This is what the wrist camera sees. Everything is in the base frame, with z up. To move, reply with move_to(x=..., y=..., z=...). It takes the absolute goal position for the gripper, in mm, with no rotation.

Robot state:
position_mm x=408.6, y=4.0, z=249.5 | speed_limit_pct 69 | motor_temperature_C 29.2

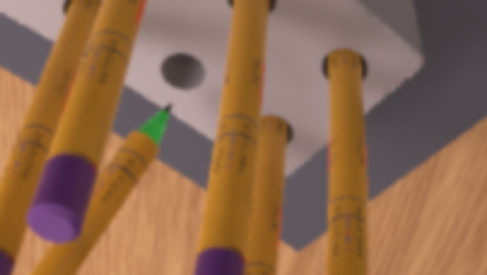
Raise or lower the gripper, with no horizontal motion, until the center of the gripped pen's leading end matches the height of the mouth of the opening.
move_to(x=408.6, y=4.0, z=238.7)
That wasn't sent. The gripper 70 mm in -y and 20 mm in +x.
move_to(x=428.6, y=-66.0, z=249.5)
